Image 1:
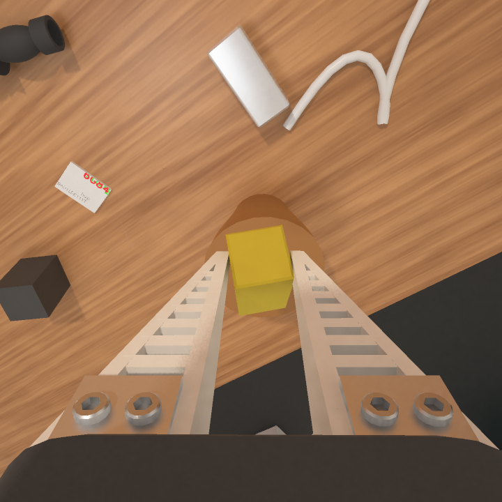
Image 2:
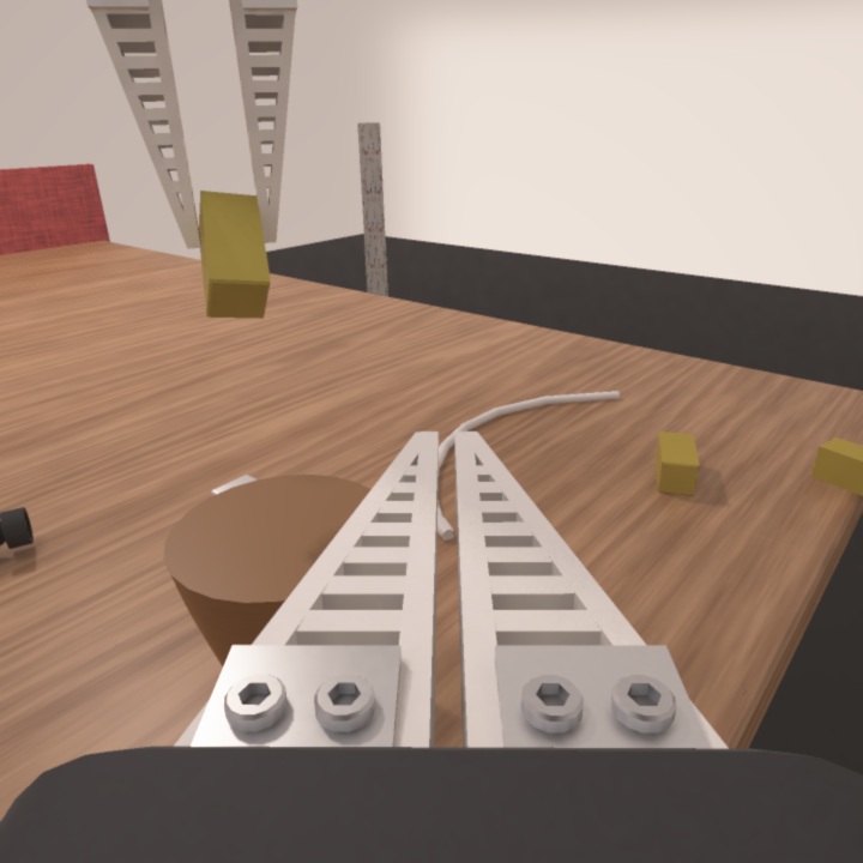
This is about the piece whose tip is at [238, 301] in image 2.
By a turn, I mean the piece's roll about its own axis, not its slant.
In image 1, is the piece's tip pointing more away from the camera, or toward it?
Away
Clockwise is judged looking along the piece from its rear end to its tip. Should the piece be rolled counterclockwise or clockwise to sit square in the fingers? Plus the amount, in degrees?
Clockwise, 10.4°
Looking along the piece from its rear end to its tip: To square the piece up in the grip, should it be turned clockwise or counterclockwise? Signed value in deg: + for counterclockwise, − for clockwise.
-10.4
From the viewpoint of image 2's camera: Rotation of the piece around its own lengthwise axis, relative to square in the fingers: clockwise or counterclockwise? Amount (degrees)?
Clockwise, 10.4°
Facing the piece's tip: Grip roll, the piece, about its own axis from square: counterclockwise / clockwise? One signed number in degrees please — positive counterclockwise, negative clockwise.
-10.4
